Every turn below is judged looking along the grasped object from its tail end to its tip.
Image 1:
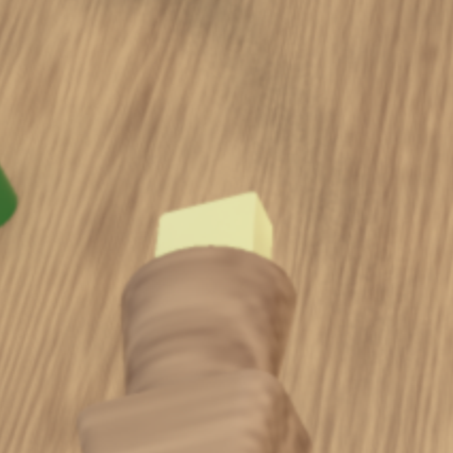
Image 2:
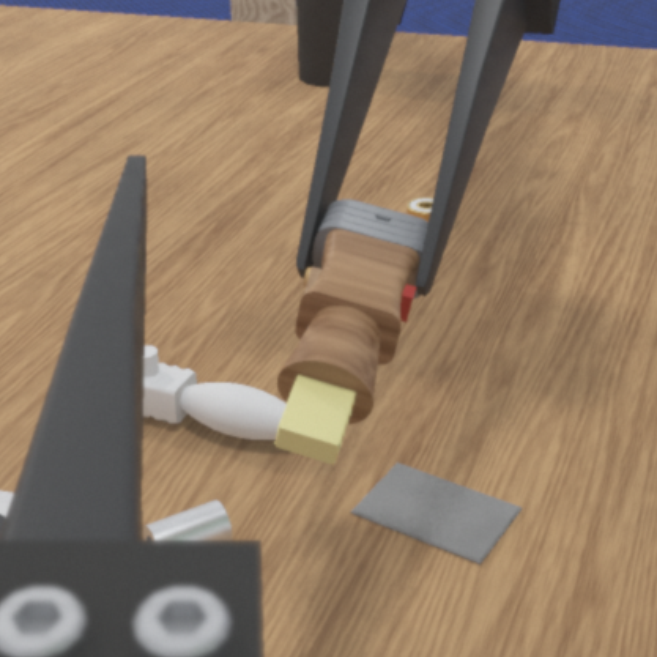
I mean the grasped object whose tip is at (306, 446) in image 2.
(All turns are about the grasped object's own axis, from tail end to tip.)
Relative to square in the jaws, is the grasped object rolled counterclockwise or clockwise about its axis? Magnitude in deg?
13° counterclockwise
